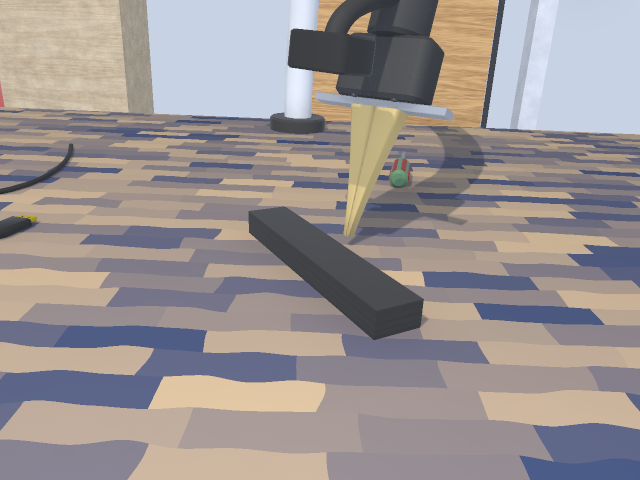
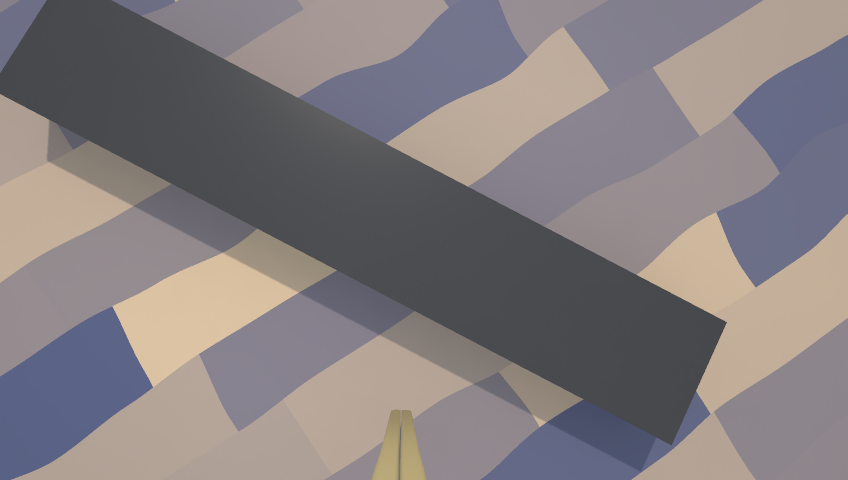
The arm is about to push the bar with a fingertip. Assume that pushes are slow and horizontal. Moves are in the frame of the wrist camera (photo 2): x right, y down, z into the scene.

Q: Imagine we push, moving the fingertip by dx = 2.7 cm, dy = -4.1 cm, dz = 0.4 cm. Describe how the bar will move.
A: It slides, and turns counterclockwise by about 15° (seen from above).

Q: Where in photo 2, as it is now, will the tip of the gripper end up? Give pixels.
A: [507, 256]

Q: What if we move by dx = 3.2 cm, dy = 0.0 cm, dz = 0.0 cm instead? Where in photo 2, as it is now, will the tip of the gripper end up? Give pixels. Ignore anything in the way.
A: [528, 421]

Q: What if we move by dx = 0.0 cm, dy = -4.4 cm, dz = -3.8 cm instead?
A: [389, 247]
